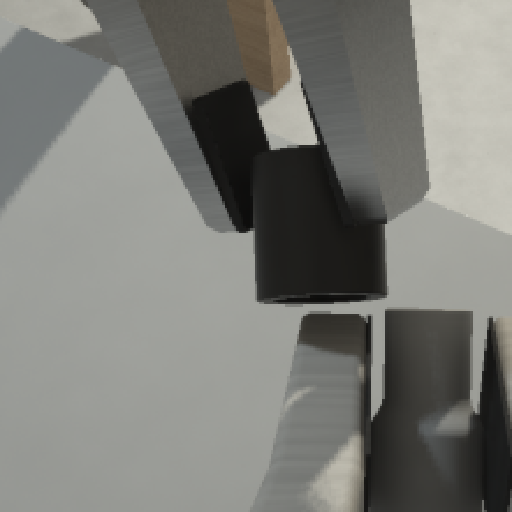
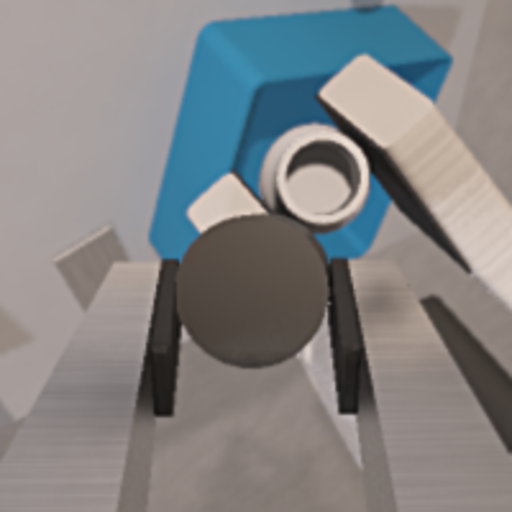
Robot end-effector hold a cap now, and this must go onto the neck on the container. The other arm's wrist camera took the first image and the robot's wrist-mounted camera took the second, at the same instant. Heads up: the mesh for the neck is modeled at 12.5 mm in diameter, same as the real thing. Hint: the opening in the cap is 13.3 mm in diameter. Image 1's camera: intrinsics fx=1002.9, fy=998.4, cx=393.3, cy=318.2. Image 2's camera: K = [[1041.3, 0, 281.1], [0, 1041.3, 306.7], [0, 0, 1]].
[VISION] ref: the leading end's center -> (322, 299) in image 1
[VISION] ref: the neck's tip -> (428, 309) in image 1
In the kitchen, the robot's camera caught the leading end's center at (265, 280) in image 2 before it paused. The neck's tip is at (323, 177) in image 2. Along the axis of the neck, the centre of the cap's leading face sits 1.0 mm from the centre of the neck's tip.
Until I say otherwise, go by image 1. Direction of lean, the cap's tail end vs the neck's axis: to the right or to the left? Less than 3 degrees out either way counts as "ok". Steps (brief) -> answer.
Leading end at (322, 299)
10 mm back along its center line: (319, 227)
If it were straight, that would be at (323, 227)
The difference has a component of 4.9 px to the left
At about 7.26 px/mm, that's 4.9 / 7.26 = 0.7 mm
Its tail end leans asin(0.7 / 10) = 4° that way, so its leading end points to the right
Answer: left

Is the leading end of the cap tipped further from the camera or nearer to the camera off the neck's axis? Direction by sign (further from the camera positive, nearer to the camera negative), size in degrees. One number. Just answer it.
-4

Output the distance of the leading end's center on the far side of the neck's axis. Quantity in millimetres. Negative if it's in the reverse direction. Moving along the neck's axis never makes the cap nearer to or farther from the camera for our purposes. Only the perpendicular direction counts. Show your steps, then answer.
Leading end at (322, 299), neck at (428, 309)
Gap along the axis ≈ 1.0 mm
Pushed straight on, it lands at (322, 306)
Its miss has a component of 0.4 px nearer to the camera
Scale that way ≈ 0.07 px/mm
Offset = 0.4 / 0.07 = 5.7 mm
Answer: -5.7
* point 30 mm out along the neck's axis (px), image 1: (433, 100)
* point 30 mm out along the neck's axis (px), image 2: (341, 172)
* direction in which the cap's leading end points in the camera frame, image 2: [0.07, -0.10, 0.99]
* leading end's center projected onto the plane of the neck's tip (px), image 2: (265, 279)
